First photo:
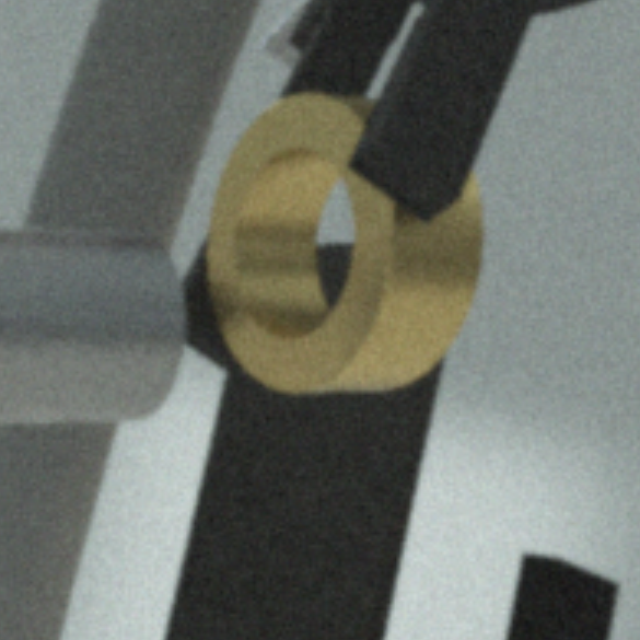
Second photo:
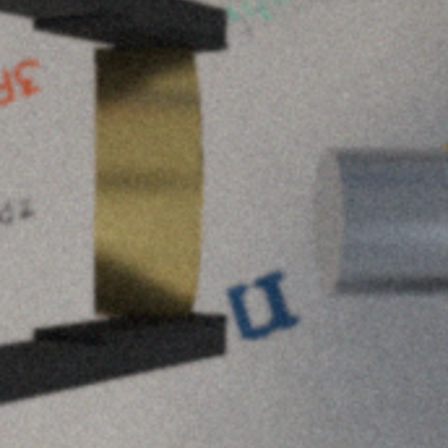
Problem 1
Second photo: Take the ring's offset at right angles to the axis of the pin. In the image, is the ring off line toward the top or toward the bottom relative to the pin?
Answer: Toward the top
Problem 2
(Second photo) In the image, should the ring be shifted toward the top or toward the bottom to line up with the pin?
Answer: Toward the bottom
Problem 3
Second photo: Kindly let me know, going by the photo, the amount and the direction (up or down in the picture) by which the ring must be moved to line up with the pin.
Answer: Down, 6.4 mm
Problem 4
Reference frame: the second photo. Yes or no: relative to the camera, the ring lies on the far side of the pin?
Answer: No
